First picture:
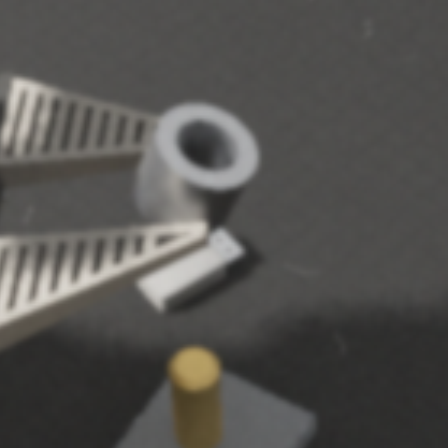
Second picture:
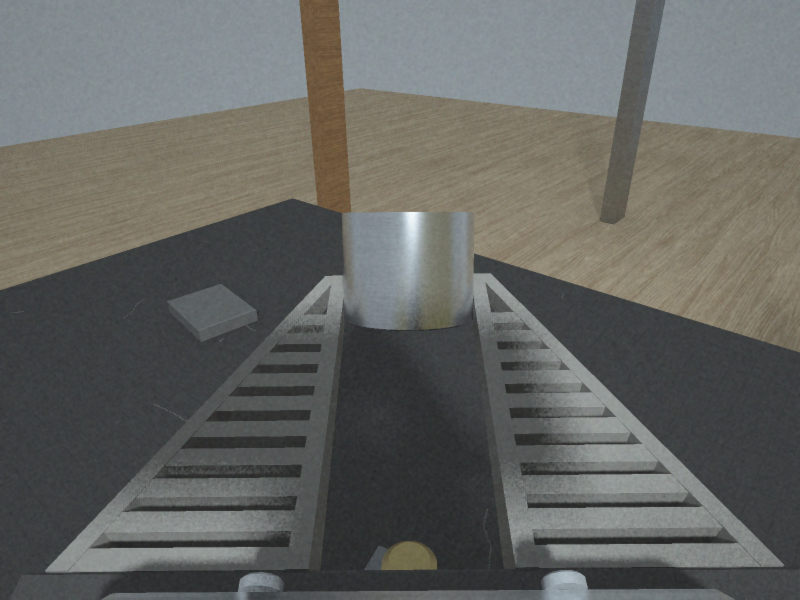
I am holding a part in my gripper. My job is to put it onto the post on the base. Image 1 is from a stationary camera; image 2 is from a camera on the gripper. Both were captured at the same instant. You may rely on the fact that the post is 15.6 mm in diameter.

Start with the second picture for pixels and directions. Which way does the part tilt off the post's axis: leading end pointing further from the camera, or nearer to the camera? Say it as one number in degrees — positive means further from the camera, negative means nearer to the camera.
-20
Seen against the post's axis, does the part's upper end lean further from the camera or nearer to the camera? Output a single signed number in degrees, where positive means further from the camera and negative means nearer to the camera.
20
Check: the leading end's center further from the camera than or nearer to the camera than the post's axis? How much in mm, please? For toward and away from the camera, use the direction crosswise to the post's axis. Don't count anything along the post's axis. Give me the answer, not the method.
0.3 mm nearer
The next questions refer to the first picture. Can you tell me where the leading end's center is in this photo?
(181, 197)
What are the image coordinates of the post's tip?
(194, 364)
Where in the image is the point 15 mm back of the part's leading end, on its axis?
(198, 162)
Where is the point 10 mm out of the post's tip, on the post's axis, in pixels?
(192, 345)
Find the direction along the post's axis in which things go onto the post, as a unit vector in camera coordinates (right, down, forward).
[0.05, 0.64, 0.76]
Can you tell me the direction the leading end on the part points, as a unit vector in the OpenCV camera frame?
[-0.29, 0.58, 0.76]
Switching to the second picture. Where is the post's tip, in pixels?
(409, 559)
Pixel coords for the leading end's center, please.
(408, 318)
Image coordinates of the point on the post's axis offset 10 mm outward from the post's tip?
(409, 535)
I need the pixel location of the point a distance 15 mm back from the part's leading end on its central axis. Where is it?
(408, 246)
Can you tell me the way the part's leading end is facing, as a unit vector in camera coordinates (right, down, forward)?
[0.01, 0.99, 0.15]
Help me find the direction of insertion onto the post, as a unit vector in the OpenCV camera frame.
[0.01, 0.88, 0.48]
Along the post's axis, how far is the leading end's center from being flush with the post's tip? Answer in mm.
77.7 mm
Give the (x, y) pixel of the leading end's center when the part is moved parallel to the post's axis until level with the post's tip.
(410, 560)
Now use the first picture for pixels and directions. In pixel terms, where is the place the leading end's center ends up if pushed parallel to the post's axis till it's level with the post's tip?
(193, 365)
